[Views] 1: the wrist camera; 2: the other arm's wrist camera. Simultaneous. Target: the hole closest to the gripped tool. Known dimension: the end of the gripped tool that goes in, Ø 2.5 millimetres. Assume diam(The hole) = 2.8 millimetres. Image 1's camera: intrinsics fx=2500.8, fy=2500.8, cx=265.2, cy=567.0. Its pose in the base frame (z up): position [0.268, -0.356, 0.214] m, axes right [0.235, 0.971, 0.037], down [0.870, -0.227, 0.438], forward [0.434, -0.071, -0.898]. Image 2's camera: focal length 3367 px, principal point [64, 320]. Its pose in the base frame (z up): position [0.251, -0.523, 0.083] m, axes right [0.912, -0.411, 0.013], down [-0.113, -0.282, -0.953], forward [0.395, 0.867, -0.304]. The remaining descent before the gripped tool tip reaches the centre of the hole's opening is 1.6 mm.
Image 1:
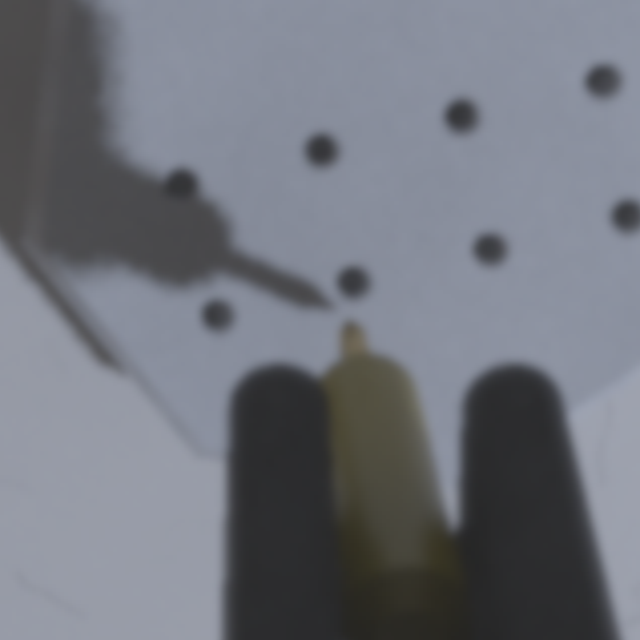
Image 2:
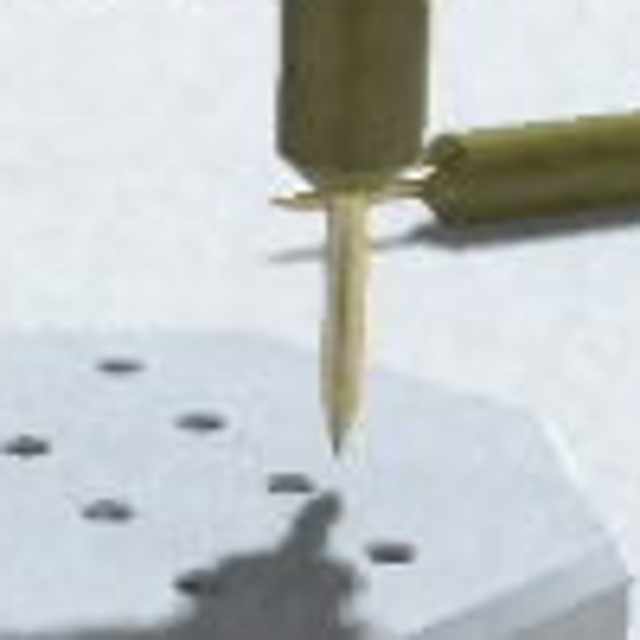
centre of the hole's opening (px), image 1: [351, 283]
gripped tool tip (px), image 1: [349, 320]
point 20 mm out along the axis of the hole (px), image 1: [369, 370]
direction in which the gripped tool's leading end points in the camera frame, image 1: [-0.04, -0.44, 0.90]
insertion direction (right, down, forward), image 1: [-0.04, -0.44, 0.90]
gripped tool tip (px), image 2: [337, 457]
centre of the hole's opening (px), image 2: [289, 483]
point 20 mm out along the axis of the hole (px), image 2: [301, 155]
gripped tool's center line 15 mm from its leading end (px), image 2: [347, 211]
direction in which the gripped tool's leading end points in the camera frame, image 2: [-0.01, 0.95, 0.30]
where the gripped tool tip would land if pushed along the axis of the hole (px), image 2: [336, 482]
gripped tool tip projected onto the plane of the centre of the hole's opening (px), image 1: [347, 314]
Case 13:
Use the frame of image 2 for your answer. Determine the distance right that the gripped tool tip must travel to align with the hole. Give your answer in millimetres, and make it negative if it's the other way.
-2.8
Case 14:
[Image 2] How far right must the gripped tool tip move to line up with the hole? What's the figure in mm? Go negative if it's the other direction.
-2.8
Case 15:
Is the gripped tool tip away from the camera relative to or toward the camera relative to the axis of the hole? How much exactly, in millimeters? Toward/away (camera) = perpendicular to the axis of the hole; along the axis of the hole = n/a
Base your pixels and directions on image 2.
0.5 mm away
